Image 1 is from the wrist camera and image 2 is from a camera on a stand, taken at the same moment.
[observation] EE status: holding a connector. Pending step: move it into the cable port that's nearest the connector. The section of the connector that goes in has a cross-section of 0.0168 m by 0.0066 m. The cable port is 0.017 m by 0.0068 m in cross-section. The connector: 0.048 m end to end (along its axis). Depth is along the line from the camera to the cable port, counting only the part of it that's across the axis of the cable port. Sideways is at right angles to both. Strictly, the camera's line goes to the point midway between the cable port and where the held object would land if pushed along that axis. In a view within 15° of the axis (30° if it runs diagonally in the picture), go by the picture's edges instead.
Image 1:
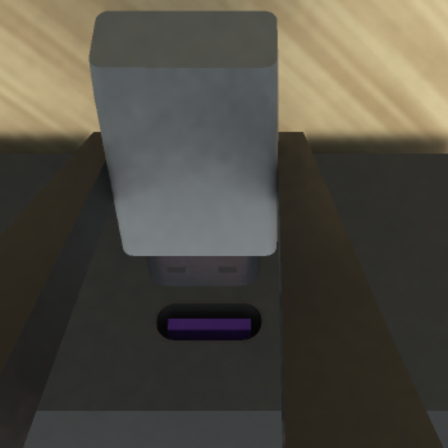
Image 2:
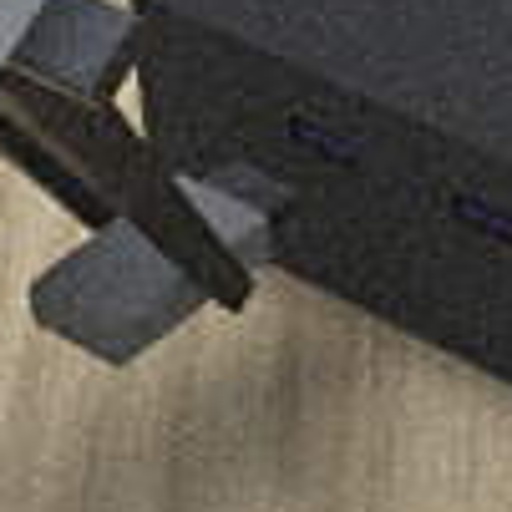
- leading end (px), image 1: [204, 267]
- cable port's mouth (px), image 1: [209, 321]
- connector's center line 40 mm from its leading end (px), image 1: [188, 84]
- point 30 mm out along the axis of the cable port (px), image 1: [199, 212]
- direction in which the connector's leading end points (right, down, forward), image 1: [0.00, 0.68, 0.74]
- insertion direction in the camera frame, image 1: [0.00, 0.68, 0.74]
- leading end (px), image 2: [262, 185]
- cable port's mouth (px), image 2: [320, 142]
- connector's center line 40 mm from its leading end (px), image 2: [105, 302]
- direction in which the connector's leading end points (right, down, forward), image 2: [0.65, -0.51, 0.56]
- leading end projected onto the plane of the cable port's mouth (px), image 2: [320, 142]
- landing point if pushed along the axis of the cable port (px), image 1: [209, 321]
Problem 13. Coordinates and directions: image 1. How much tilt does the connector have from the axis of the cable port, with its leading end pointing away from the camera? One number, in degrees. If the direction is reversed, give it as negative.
0
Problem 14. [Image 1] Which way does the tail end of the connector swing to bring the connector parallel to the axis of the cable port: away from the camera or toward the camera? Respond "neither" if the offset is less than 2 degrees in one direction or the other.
neither
